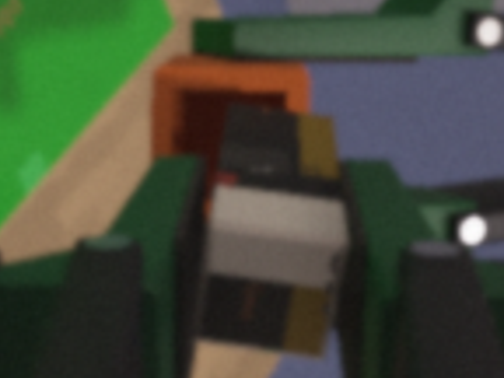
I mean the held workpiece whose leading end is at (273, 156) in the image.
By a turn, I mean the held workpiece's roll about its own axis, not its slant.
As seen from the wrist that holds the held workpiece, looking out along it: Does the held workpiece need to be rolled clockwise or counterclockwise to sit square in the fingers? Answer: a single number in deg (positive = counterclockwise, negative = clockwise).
7
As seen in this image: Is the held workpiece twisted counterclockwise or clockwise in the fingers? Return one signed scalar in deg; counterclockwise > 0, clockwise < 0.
-7
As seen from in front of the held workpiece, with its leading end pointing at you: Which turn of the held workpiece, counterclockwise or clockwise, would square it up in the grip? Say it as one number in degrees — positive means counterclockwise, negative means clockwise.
-7
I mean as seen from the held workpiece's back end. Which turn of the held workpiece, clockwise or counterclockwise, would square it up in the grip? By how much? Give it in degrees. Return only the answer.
7° counterclockwise
